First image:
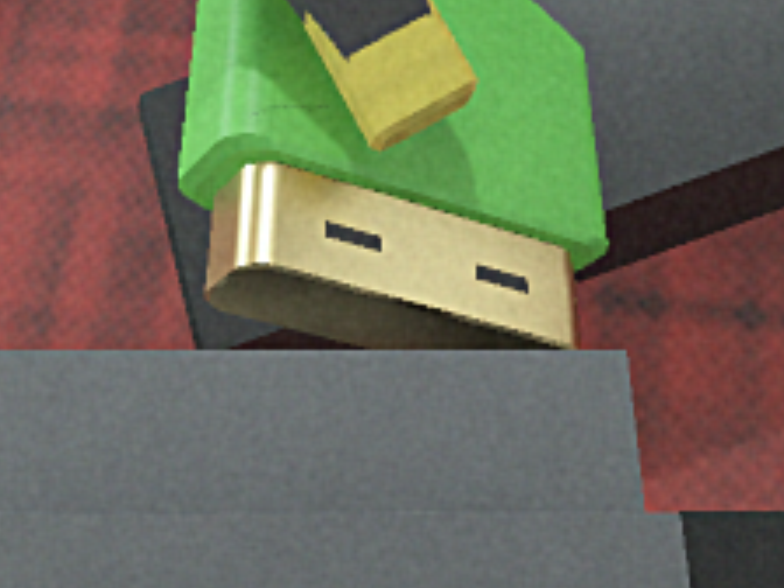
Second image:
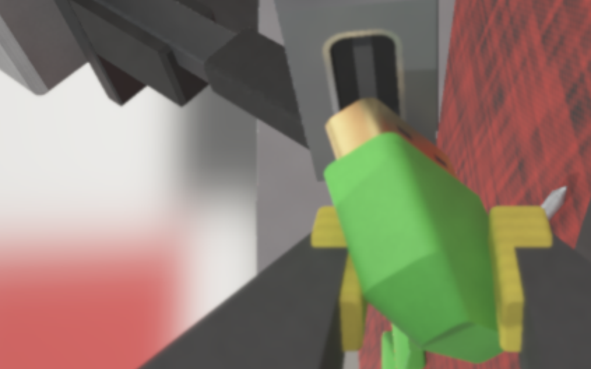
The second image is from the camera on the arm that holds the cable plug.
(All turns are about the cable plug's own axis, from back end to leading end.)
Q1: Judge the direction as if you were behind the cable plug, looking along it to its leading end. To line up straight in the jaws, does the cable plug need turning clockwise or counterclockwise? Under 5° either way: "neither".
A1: Clockwise
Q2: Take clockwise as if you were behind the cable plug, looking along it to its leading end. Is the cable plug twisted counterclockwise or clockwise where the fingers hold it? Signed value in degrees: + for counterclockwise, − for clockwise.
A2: 27
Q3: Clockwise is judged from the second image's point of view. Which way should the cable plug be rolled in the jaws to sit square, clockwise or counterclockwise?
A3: Clockwise
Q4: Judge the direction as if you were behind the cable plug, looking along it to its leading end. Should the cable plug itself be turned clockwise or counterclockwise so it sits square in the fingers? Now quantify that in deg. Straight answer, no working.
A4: 27° clockwise
